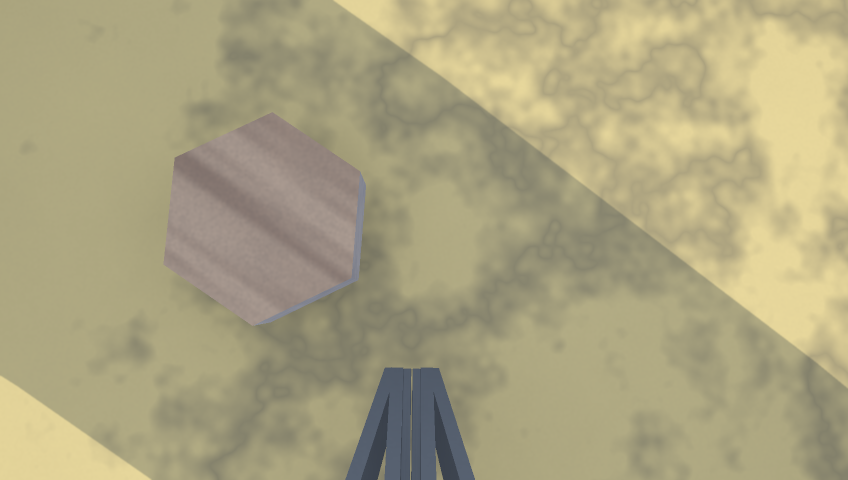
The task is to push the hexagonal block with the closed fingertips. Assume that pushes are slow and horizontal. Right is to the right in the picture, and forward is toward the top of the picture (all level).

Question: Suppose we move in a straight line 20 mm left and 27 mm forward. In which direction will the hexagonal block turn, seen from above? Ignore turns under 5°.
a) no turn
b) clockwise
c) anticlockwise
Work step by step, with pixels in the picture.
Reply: The push goes from [411, 386] to [294, 227].
In the picture, it goes mostly up.
The center of mass is at [271, 222].
The push's line passes right of the center of mass.
Pushing up, right of the center of mass, turns it counterclockwise.
Answer: c
